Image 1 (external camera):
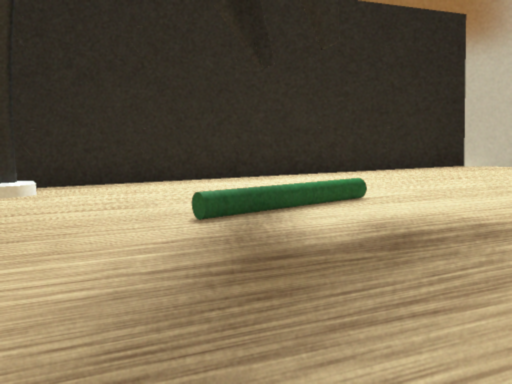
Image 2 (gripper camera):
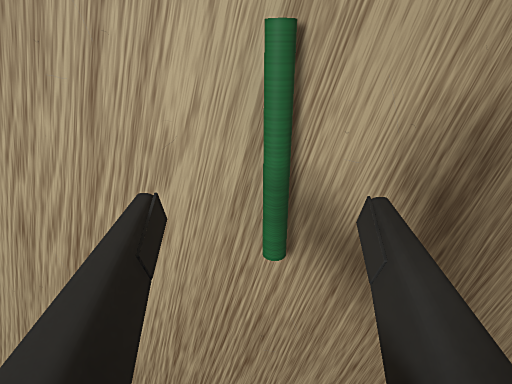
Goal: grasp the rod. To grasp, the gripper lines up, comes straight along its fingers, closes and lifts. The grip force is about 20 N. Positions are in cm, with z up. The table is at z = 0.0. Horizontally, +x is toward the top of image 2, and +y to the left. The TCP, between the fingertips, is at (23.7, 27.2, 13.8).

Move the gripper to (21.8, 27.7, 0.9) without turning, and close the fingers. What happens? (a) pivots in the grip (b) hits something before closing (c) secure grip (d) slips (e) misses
c

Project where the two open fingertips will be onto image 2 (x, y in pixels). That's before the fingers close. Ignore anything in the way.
(206, 151) and (305, 152)
